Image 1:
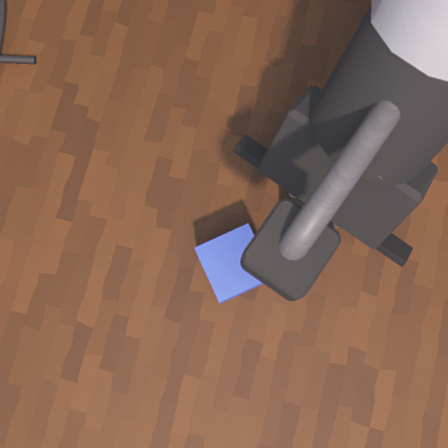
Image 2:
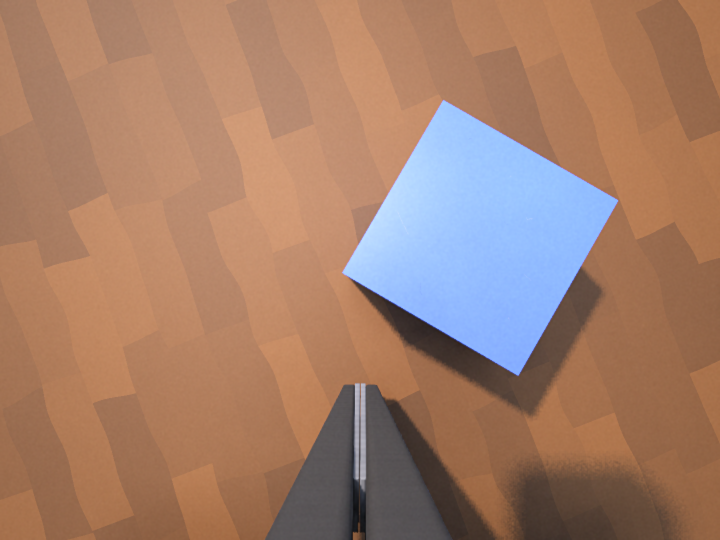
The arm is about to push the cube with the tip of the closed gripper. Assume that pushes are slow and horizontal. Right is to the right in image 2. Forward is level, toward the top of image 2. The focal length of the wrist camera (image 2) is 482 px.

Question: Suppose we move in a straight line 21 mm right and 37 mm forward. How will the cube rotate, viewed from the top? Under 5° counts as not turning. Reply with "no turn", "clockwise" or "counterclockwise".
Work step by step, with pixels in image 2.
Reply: The push goes from (360, 408) to (442, 266).
In image 2, it goes mostly up.
The center of mass is at (459, 245). Projected to the push's height, it's at (451, 248).
The push's line passes through the center of mass.
Pushing up, through the center of mass, slides it with almost no turn.
Answer: no turn
